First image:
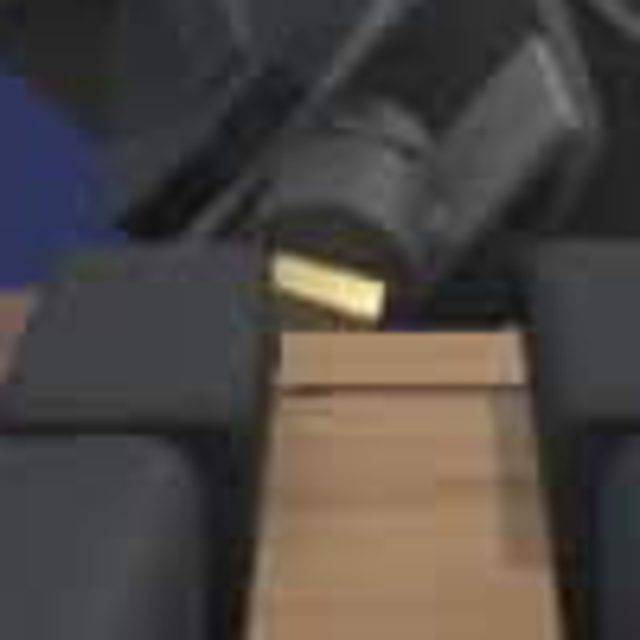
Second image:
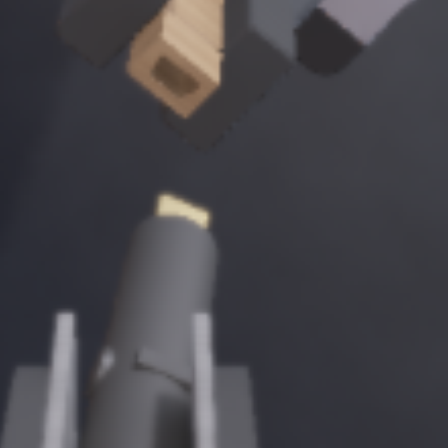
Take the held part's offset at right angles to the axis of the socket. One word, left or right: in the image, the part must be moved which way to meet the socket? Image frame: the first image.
right
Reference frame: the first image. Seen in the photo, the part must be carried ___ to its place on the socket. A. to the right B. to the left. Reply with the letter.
A
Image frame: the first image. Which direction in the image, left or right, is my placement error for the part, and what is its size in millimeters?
Left, 3.8 mm
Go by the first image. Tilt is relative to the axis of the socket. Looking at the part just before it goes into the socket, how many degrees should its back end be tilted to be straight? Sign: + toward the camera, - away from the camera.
+2.3°
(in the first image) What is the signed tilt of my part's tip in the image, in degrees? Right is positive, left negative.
-2.4°
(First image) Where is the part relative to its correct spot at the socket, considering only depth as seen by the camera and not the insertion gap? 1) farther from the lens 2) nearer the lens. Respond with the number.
1
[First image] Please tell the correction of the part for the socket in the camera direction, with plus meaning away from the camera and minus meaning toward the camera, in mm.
-2.0 mm
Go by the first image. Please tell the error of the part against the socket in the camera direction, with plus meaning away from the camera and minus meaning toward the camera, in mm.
+2.0 mm
